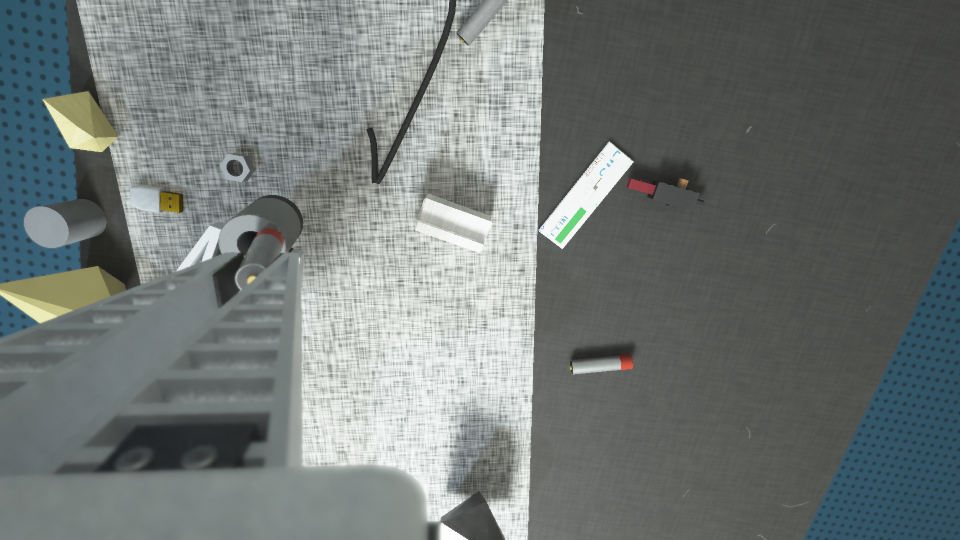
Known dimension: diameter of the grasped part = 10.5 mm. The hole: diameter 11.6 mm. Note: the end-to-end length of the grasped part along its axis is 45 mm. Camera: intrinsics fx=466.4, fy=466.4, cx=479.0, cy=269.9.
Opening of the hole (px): (252, 244)
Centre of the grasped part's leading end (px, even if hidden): (269, 240)
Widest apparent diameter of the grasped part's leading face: 28 px
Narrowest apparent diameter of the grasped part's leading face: 24 px
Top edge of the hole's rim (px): (249, 230)
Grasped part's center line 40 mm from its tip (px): (255, 275)
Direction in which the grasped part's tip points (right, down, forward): [-0.29, -0.34, 0.90]
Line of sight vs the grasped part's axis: 17.5°
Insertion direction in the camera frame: [-0.16, -0.35, 0.92]
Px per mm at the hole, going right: 2.7
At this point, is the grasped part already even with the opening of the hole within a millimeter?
Yes
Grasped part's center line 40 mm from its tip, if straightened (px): (237, 277)
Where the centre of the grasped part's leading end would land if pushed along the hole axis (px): (270, 240)
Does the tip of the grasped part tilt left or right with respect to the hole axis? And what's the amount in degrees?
Left, 7.6°
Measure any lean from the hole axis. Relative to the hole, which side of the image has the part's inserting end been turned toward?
Left
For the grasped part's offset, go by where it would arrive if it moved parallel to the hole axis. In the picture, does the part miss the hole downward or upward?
It misses upward in the picture.
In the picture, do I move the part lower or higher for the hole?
Move it lower in the picture.
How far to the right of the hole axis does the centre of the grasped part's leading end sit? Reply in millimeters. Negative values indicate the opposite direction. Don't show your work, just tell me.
7
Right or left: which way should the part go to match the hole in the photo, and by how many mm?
Left, 7 mm
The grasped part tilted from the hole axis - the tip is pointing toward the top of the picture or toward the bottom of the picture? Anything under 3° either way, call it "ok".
ok
